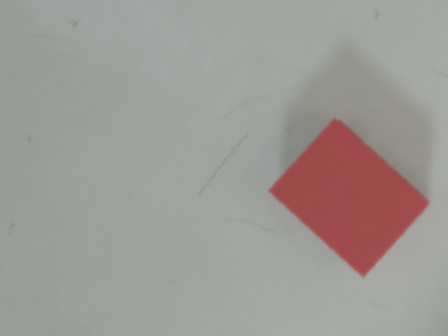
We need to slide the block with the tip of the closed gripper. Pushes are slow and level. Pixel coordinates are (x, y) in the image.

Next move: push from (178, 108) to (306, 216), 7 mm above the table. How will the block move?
It slides, and turns counterclockwise by about 25° (seen from above).
